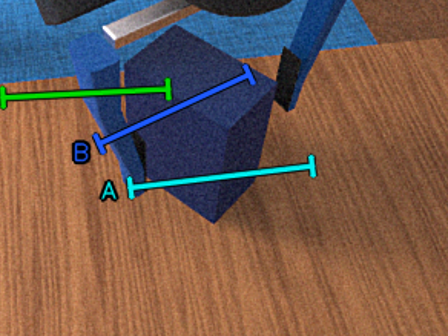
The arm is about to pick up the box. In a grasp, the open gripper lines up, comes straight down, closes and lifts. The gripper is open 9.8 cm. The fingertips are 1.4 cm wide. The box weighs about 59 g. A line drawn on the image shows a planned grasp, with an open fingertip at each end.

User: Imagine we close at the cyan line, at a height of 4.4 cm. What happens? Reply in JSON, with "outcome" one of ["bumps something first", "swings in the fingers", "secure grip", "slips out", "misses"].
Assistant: {"outcome": "slips out"}
